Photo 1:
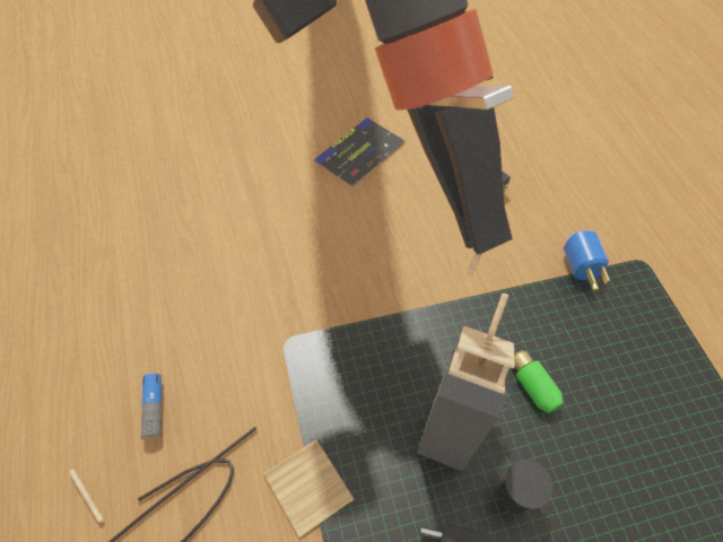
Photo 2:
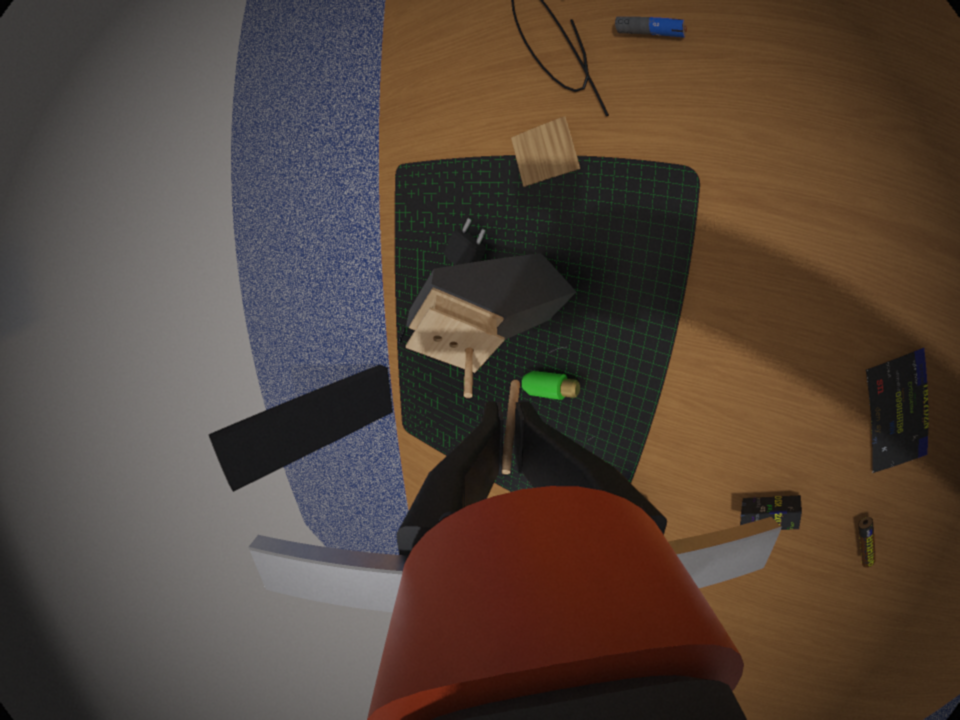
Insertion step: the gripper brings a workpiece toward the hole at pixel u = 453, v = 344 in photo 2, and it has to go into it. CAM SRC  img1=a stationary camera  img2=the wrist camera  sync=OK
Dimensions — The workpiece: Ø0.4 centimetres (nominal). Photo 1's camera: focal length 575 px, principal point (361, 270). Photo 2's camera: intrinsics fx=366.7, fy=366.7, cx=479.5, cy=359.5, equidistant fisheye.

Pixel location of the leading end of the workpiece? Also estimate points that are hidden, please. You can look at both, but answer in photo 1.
(469, 275)

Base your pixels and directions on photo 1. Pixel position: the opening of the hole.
(488, 344)

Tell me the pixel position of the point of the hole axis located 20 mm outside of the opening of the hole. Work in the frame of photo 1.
(499, 314)

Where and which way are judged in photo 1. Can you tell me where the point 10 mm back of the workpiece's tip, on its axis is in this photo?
(475, 261)

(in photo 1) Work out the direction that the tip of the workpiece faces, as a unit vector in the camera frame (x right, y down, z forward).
[-0.32, 0.88, 0.35]

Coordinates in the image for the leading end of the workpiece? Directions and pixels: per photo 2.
(515, 380)

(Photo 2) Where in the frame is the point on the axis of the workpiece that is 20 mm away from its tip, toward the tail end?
(511, 416)

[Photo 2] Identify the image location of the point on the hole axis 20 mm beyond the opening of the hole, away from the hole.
(451, 373)

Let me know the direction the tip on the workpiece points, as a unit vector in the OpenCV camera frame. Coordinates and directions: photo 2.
[0.14, -0.76, 0.63]

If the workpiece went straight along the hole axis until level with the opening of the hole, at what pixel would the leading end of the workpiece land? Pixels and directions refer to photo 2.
(511, 331)

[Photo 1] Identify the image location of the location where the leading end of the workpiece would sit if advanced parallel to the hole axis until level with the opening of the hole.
(453, 322)

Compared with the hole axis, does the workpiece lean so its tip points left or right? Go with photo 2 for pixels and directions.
right

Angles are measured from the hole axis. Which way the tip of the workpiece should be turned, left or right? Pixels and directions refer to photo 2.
It should be turned to the left.

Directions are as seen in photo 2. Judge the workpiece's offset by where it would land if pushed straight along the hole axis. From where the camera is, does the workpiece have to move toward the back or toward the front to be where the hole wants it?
back

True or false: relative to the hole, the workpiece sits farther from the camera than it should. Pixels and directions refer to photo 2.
False

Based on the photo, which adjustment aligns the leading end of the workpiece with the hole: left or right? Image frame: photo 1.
right

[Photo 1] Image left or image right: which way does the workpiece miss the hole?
Image left
